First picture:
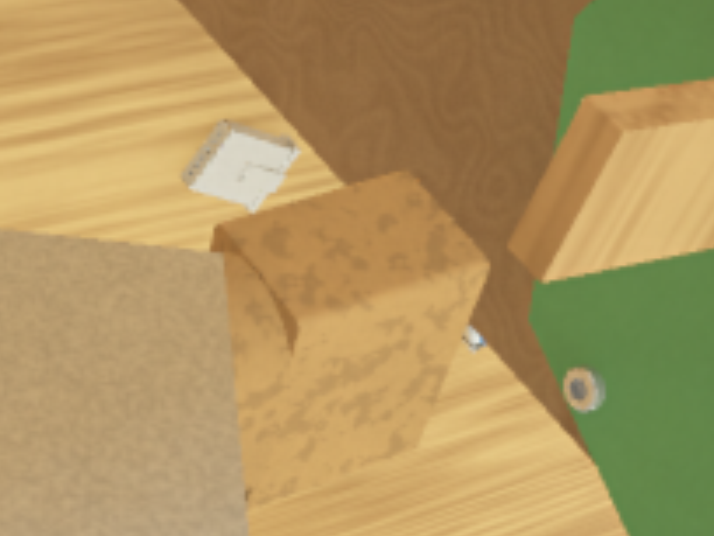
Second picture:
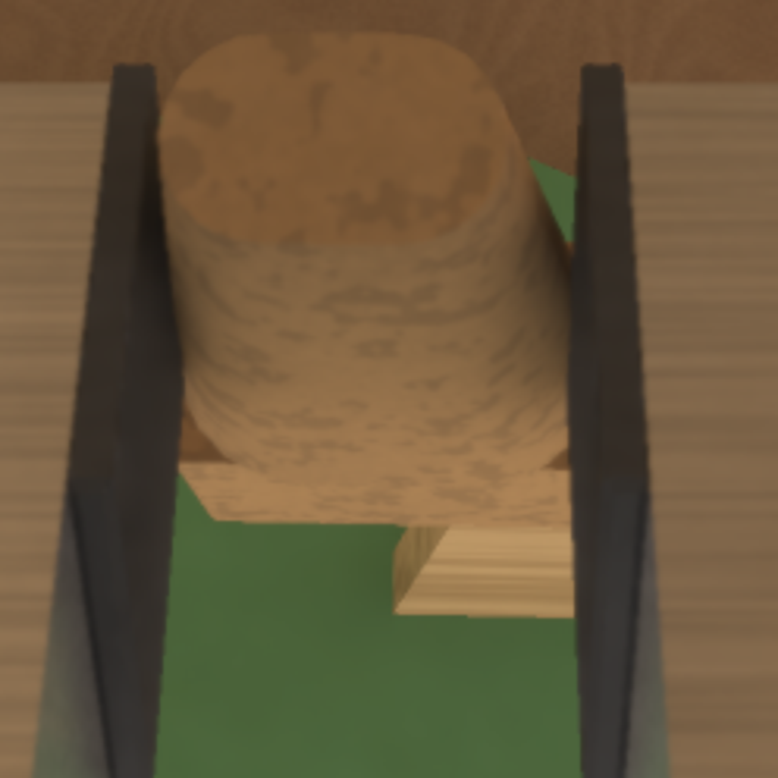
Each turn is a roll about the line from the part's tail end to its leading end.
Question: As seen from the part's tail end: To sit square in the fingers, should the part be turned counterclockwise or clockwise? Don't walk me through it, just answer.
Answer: counterclockwise
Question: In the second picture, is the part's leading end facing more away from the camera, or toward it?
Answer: away
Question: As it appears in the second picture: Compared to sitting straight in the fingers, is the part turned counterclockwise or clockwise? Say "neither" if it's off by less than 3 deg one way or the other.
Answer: neither
